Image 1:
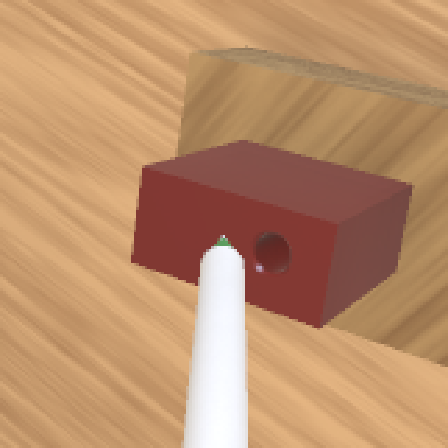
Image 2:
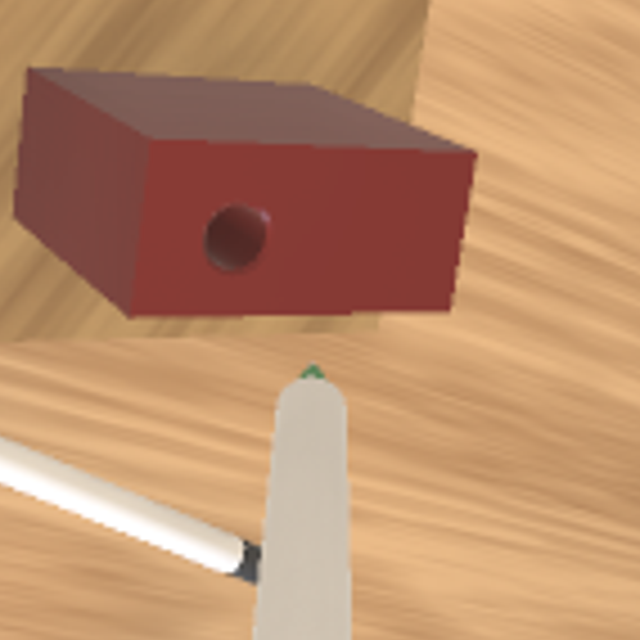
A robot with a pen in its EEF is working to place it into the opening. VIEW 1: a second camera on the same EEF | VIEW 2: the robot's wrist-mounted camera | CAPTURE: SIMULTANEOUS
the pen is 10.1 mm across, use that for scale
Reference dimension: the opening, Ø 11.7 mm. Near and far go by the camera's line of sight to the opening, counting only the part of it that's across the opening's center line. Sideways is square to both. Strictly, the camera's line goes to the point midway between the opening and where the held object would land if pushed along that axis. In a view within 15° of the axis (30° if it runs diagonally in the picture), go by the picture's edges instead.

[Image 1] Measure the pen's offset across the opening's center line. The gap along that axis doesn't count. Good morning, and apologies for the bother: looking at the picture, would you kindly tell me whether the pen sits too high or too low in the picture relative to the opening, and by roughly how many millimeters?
Too high, by 9.5 mm

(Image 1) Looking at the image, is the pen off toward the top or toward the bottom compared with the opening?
It's off toward the top of the image.

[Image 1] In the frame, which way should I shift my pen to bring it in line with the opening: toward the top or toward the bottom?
bottom

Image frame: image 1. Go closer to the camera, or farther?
Farther.

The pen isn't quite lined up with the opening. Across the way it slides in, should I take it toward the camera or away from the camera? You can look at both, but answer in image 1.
away

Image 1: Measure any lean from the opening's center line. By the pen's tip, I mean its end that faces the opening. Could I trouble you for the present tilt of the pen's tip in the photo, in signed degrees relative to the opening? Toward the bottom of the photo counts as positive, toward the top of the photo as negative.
-18°

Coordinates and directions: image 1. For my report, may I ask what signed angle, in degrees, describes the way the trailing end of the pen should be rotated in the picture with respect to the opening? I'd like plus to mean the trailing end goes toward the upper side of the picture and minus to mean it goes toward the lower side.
+18°

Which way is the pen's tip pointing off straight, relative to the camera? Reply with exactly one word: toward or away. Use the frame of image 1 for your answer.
away

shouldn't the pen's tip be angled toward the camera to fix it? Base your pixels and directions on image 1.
yes
